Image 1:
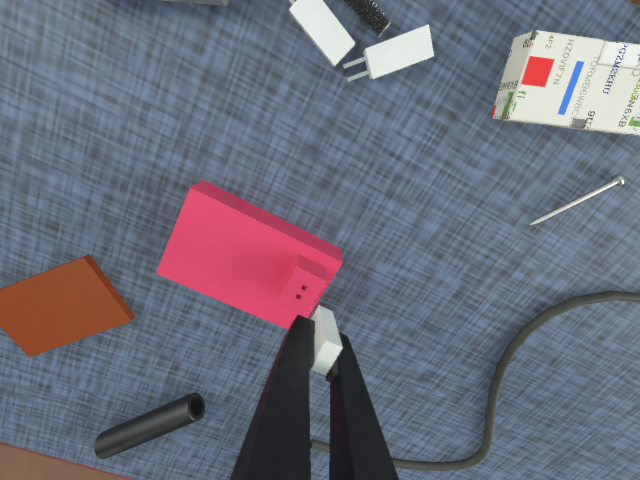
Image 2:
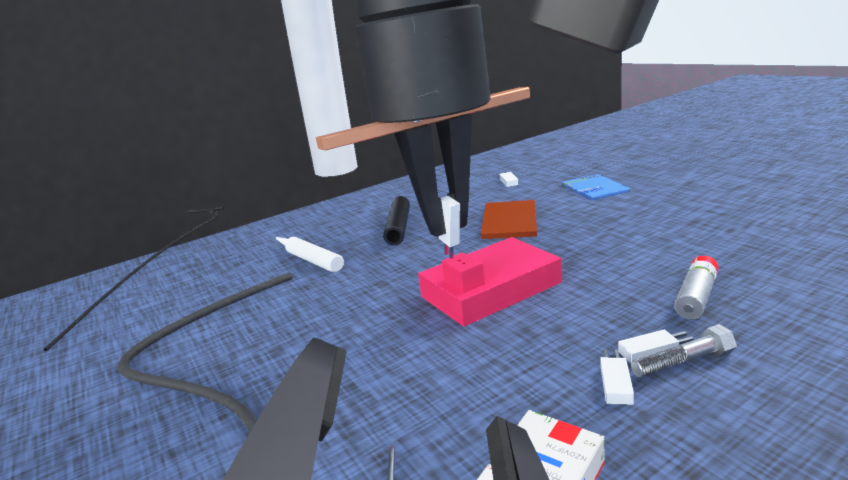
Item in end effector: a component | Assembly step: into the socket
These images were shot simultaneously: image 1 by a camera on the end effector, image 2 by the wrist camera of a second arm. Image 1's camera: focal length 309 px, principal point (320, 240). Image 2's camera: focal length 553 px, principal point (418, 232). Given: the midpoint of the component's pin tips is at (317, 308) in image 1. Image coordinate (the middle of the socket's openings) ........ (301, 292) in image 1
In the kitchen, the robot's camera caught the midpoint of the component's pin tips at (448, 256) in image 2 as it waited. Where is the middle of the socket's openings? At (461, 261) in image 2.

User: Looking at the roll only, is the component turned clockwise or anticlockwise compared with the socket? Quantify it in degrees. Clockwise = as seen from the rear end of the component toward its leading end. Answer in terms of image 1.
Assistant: 0 degrees
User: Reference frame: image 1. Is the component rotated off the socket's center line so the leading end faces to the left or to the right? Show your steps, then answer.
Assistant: Leading end at (317, 308)
30 mm back along its center line: (324, 349)
If it were straight, that would be at (318, 361)
The difference has a component of 5.6 px to the right
At about 3.02 px/mm, that's 5.6 / 3.02 = 1.9 mm
Its rear end leans asin(1.9 / 30) = 4° that way, so its leading end points to the left
So: left
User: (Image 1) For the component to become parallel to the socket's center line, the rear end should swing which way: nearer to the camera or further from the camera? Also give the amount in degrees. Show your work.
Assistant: If it were straight, the component would be seen about 35° from end-on
It's seen about 26° from end-on
Its rear end leans 35 - 26 = 9° nearer to the camera, so its leading end points further from the camera
So: further, 9 degrees
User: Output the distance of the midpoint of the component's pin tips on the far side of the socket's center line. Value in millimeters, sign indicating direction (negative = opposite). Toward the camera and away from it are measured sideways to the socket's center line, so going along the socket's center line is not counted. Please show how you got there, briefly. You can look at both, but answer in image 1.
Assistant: Image 1: leading end at (317, 308), socket at (301, 292)
Image 2: leading end at (448, 256), socket at (461, 261)
Let g be the gap along the axis, d the offset away from image 1's camera, and s the offset to the right in image 1
s ≈ 7.0 mm
In image 1 it looks 6.3 mm out along the axis: 0.53 g + 0.85 d - 0.04 s = 6.3
In image 2 it looks 3.6 mm out along the axis: 0.9 g + 0.22 d - 0.37 s = 3.6
Solving: g = 5.9 mm, d = 4.1 mm
So: +4.1
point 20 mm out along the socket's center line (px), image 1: (299, 321)
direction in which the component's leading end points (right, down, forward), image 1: [-0.09, -0.23, 0.97]
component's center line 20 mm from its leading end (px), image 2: (449, 225)
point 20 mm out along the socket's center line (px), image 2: (458, 229)
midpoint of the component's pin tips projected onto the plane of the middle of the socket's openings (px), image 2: (450, 265)
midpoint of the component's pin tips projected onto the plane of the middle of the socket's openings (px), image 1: (316, 300)
